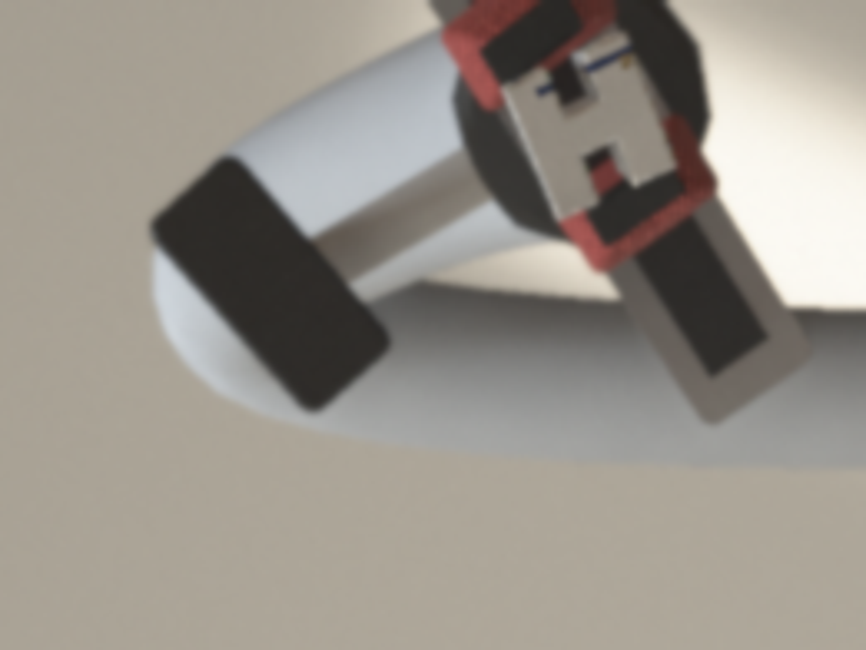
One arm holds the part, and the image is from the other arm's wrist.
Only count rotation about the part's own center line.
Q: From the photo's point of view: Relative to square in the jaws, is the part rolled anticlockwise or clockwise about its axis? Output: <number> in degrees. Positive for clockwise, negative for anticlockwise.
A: 11
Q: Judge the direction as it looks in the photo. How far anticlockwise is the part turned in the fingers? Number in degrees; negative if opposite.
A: -11
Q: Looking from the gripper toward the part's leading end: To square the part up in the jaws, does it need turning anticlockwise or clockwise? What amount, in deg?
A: 11° clockwise
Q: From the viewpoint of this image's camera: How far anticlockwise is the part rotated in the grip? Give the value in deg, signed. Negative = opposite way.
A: -11
